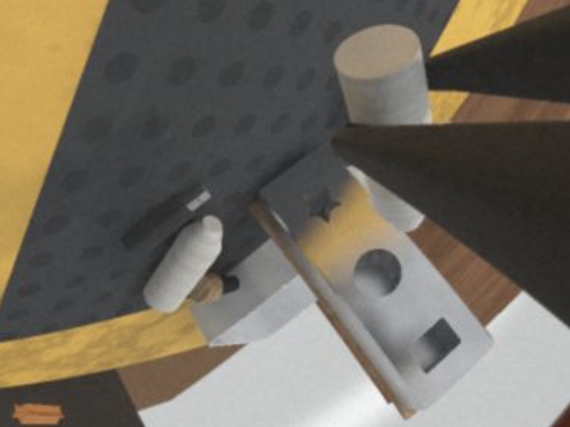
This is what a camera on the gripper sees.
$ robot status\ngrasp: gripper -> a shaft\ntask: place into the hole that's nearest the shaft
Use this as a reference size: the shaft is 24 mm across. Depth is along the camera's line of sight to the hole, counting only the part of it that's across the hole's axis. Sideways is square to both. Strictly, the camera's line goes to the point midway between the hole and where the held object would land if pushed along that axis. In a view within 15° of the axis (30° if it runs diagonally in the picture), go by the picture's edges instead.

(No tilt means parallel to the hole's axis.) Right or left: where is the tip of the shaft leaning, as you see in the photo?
right
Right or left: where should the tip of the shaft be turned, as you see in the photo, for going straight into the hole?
left
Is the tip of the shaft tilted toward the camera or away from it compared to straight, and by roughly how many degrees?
Toward the camera, 7°
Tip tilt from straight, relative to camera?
7° toward the camera.
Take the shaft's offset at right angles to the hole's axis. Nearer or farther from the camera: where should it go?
farther
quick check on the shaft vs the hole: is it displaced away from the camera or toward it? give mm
toward the camera, 5 mm
